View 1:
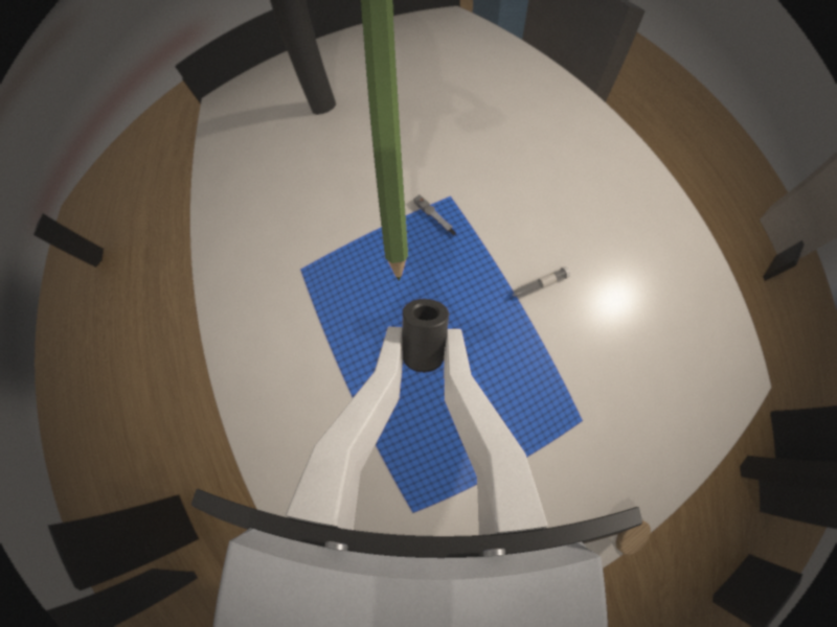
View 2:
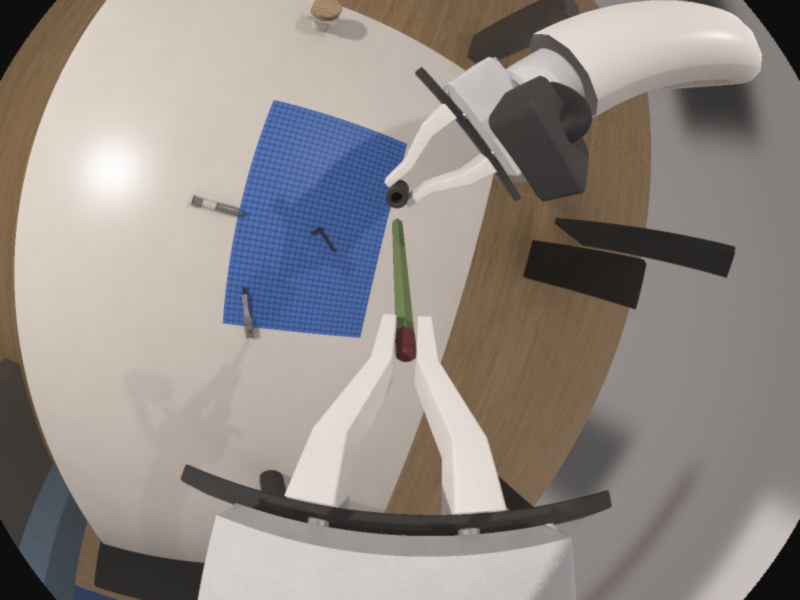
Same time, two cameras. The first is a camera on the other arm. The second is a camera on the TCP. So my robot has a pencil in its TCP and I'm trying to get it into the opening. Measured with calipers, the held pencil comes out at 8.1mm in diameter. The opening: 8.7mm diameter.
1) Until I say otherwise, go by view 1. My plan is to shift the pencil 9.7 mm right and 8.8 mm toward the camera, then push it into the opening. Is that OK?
Not yet. Tilt the pencil's rear end 4° right and 4° away from the camera, pivoting on its leading end. Then make that move, and push it straight in.
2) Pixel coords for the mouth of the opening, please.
(425, 311)
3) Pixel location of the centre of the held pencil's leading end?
(398, 280)
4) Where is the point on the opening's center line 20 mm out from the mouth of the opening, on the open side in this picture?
(428, 260)
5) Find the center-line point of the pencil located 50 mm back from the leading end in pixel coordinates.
(386, 138)
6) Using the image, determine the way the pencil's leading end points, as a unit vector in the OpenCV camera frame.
[0.04, 0.74, 0.67]
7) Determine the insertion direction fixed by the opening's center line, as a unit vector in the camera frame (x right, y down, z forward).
[-0.03, 0.79, 0.62]
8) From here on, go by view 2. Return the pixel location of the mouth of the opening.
(396, 198)
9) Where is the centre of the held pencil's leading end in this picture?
(396, 218)
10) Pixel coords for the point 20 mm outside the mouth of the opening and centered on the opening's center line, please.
(394, 208)
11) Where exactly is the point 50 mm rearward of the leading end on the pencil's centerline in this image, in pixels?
(399, 252)
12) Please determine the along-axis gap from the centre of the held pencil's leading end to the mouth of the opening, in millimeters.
7.2 mm
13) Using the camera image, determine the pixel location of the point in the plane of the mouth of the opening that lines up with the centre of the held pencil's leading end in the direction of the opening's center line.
(397, 214)
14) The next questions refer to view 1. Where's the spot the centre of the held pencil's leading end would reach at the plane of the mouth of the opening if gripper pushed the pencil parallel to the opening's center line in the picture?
(399, 296)
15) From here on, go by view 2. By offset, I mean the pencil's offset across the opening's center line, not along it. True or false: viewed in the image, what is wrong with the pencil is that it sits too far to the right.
True
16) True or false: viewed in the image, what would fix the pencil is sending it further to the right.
False
